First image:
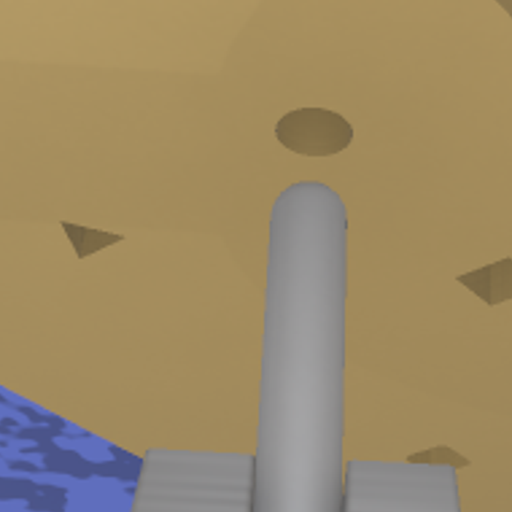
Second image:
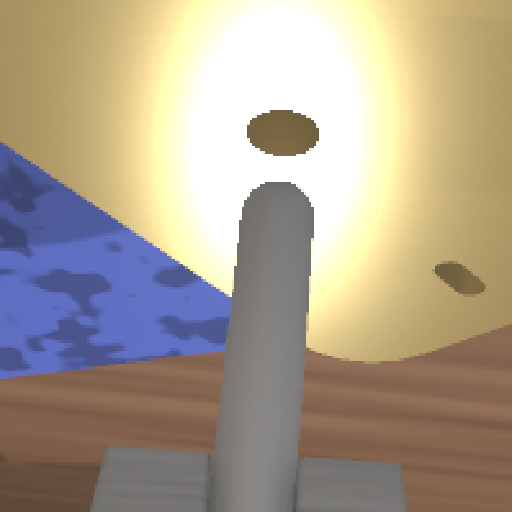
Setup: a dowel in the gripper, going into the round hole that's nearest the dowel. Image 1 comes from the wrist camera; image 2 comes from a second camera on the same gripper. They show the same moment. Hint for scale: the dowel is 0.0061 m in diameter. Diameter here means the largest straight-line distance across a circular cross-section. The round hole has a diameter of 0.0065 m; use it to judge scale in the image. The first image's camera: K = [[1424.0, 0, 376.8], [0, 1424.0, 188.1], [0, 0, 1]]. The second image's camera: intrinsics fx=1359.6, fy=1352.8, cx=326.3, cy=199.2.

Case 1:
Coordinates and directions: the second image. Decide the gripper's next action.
It's lined up and straight, so guide it straight in.
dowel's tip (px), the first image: [309, 189]
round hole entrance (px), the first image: [314, 132]
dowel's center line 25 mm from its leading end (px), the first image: [298, 472]
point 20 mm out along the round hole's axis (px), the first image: [299, 339]
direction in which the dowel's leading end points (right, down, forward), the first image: [0.00, -0.80, 0.60]
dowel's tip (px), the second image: [280, 188]
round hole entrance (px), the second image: [283, 133]
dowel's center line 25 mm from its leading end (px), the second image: [255, 459]
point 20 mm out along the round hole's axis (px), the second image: [271, 331]
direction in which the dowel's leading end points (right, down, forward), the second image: [0.05, -0.80, 0.59]
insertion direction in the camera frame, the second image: [0.03, -0.80, 0.60]
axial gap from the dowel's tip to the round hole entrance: 0.59 cm
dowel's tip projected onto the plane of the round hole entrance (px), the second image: [283, 133]
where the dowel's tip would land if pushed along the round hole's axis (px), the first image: [313, 132]
